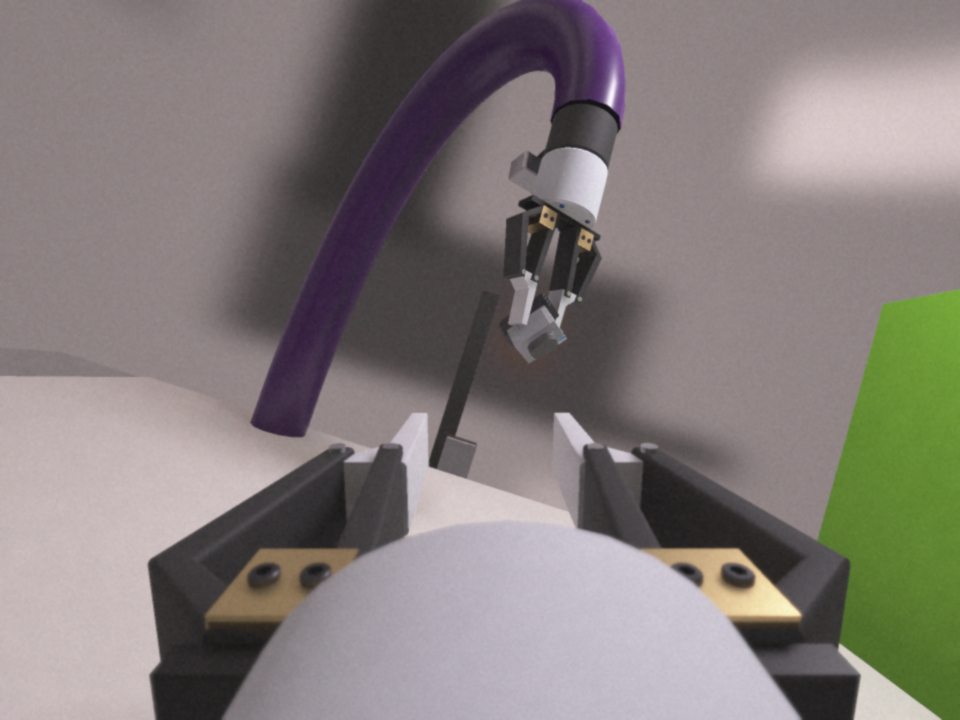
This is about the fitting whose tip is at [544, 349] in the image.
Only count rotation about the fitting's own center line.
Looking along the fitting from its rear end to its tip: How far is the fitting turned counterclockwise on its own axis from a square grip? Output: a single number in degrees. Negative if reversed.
24
